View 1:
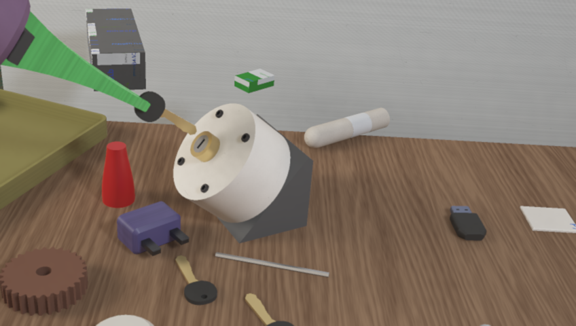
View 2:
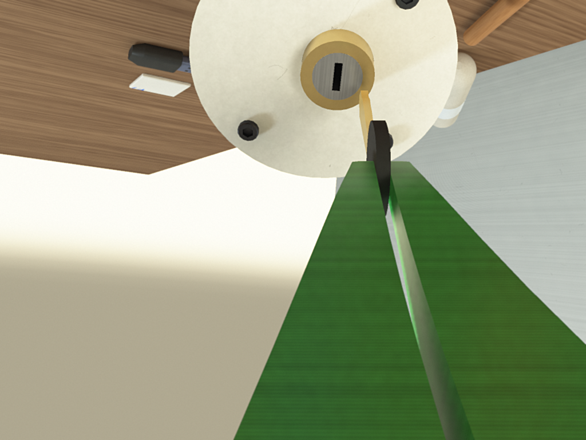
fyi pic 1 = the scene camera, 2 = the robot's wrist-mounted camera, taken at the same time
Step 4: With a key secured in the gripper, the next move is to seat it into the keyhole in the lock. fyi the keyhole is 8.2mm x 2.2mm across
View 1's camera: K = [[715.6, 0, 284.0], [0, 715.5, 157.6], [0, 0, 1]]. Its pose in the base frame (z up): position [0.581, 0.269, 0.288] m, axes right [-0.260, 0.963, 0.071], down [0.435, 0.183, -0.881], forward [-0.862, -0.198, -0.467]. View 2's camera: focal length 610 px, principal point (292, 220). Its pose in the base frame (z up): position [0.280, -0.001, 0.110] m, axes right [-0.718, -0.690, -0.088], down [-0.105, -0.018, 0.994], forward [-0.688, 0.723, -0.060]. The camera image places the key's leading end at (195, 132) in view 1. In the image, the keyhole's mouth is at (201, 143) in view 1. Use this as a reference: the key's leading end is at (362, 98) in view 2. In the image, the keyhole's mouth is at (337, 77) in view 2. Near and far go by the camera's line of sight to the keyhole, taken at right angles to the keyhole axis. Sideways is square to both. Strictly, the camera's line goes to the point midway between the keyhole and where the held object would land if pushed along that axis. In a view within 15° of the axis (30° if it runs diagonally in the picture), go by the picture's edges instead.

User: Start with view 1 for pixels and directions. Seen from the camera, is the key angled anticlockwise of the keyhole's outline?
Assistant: Yes
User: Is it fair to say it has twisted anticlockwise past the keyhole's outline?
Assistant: Yes
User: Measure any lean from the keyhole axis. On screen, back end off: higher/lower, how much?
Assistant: Lower, 5°
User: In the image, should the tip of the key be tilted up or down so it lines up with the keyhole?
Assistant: down
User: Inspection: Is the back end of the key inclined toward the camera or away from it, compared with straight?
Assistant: The back end is inclined 3° away from the camera.
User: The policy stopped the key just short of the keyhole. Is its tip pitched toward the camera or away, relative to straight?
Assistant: Its tip is pitched toward the camera.
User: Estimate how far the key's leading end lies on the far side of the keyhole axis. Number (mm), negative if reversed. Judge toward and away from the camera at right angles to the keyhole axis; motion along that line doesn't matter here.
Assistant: 6.9
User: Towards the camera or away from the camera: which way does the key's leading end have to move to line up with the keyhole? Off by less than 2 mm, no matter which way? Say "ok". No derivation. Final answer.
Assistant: Towards
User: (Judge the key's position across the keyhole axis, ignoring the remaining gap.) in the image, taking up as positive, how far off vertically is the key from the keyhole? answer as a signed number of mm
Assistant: +4.4 mm
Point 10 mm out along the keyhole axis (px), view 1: (191, 136)
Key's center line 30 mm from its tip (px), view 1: (161, 113)
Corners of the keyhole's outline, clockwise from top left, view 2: (334, 62), (342, 63), (339, 91), (331, 90)
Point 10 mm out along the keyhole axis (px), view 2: (336, 93)
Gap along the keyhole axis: 4.6 mm
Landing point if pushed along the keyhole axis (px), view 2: (362, 91)
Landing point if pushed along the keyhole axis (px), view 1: (199, 135)
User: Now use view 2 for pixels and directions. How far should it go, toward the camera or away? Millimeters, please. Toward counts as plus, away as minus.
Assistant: +4.4 mm
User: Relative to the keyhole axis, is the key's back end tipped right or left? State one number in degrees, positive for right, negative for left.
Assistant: 3
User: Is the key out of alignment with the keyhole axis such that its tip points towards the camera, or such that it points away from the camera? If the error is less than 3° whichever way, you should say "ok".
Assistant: Away
